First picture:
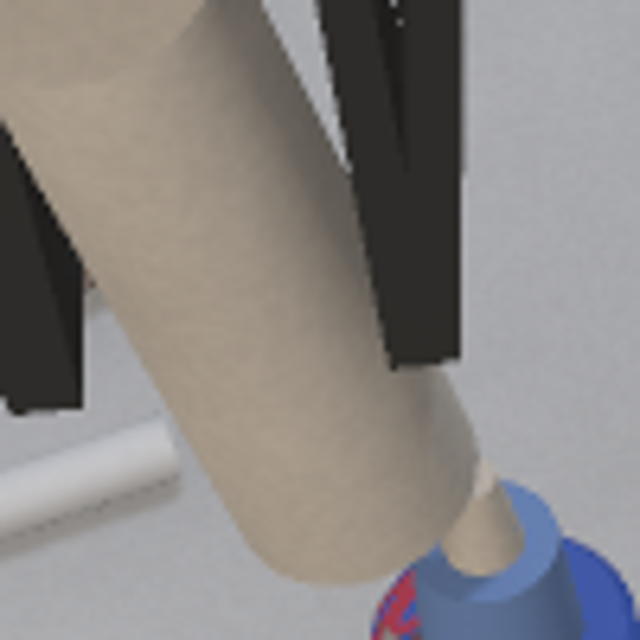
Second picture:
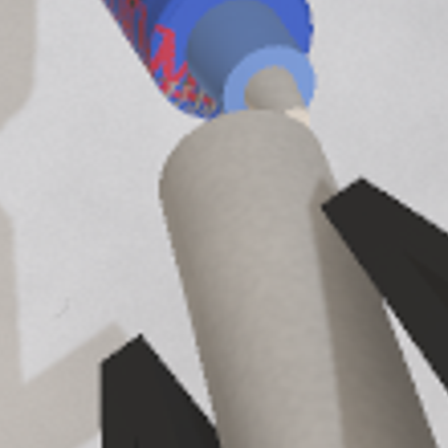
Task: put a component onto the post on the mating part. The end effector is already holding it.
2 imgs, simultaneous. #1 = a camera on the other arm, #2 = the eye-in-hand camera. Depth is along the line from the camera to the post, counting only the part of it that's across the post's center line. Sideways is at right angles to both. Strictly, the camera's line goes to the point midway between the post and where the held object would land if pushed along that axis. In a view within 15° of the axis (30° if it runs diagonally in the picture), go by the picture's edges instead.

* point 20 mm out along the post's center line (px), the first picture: [414, 209]
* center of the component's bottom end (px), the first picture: [358, 483]
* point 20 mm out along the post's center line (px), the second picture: [408, 277]
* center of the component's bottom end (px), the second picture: [242, 178]
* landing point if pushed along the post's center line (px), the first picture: [361, 497]
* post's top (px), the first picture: [470, 478]
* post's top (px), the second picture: [294, 123]

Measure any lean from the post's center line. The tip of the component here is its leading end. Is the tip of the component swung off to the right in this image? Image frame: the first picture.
Yes.
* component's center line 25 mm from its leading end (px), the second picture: [321, 428]
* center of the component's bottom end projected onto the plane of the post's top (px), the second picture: [236, 170]

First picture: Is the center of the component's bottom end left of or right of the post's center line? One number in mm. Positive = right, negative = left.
-5.4

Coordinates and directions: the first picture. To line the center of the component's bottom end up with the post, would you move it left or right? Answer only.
right
